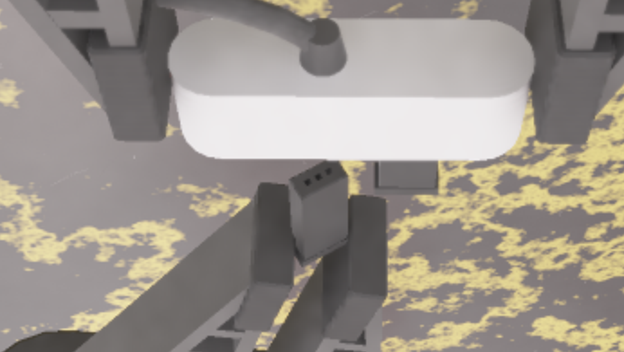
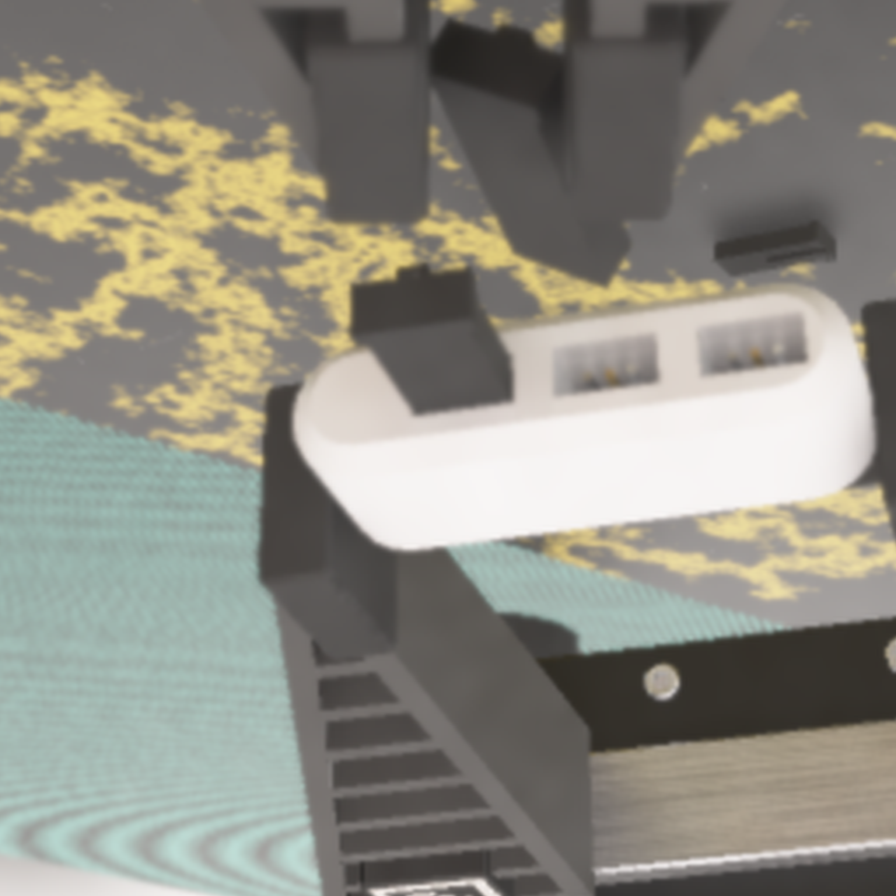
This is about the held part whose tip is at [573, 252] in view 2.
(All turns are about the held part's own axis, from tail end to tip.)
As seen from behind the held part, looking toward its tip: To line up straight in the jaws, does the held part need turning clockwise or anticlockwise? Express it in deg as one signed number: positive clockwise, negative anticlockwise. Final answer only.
-31

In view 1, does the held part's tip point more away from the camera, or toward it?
toward
